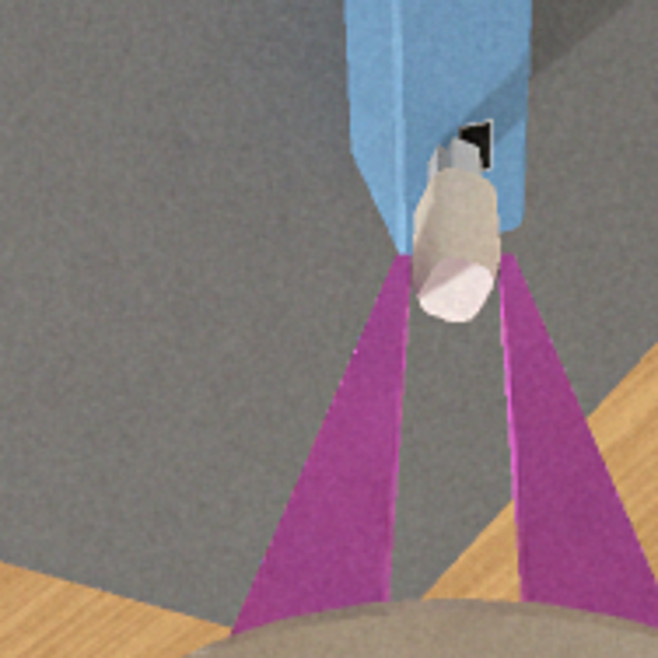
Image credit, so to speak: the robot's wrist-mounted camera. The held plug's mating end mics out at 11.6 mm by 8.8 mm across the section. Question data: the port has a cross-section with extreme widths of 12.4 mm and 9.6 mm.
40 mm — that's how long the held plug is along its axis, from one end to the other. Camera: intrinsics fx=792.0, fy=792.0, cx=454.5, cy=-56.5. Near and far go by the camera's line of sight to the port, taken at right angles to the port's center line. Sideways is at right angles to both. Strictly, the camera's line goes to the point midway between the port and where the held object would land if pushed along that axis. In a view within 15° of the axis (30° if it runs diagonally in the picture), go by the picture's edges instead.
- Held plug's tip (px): [455, 162]
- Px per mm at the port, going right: 4.4
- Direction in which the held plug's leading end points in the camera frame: [0.00, -0.31, 0.95]
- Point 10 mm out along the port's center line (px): [493, 172]
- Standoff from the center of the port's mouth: 2 mm
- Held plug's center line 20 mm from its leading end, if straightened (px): [491, 215]
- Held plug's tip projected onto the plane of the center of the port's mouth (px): [452, 156]

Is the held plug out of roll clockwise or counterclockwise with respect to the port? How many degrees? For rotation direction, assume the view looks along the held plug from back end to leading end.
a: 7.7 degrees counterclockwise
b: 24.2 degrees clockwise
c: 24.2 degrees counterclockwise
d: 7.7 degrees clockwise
b

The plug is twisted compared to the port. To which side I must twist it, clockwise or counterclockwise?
Counterclockwise

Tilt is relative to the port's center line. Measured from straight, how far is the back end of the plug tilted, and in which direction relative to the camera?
11.9°, toward the camera

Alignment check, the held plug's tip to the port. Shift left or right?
Right

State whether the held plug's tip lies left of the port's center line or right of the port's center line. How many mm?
5 mm left
